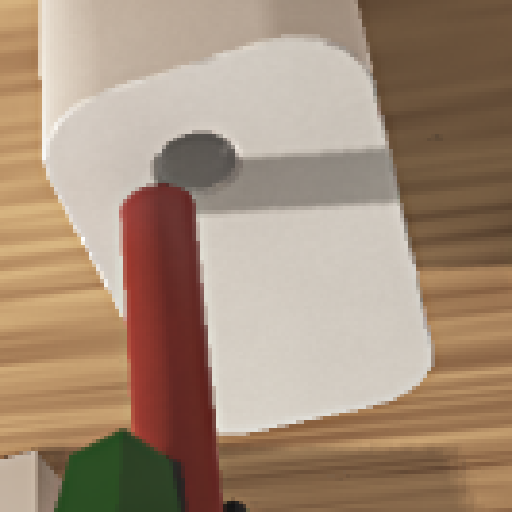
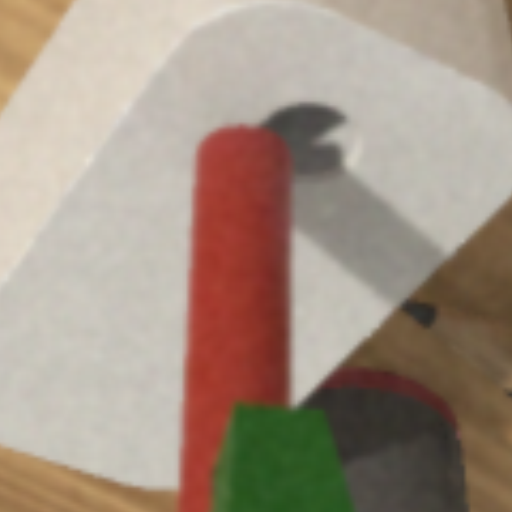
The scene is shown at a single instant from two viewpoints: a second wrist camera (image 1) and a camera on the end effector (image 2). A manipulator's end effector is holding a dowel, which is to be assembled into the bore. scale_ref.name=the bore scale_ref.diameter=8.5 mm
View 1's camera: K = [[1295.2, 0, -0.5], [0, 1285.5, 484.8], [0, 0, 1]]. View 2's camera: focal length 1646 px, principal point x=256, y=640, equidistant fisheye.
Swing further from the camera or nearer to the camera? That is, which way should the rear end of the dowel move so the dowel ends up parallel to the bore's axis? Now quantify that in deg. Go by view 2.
nearer, 1 deg

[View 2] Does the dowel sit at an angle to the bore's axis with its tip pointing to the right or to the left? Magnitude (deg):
right, 2 deg

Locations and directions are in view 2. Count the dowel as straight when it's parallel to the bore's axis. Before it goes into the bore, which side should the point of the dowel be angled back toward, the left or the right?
It should be angled back toward the left.

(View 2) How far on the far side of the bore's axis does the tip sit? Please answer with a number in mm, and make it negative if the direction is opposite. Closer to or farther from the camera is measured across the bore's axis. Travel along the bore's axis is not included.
-1.1

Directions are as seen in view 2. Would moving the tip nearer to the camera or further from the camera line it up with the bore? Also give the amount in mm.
further, 1.1 mm

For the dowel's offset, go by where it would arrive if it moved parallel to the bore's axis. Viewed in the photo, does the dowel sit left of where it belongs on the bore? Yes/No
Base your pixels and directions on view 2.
Yes

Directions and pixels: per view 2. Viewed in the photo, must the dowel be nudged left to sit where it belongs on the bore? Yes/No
No
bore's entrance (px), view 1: x=197, y=165
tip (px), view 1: x=157, y=206
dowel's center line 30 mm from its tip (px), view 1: x=174, y=440
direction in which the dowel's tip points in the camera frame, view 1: [0.00, -0.87, 0.49]
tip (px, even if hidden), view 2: x=243, y=154
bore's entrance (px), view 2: x=307, y=144
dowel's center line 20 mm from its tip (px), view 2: x=238, y=335
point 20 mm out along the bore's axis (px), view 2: x=317, y=318
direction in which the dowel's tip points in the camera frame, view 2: [0.01, -0.88, 0.48]
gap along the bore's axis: 2.1 mm
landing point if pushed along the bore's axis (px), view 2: x=242, y=137
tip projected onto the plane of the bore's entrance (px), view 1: x=156, y=192

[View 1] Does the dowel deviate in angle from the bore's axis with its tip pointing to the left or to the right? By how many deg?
right, 1 deg

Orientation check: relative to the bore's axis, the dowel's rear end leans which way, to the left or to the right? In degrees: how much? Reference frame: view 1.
left, 1 deg
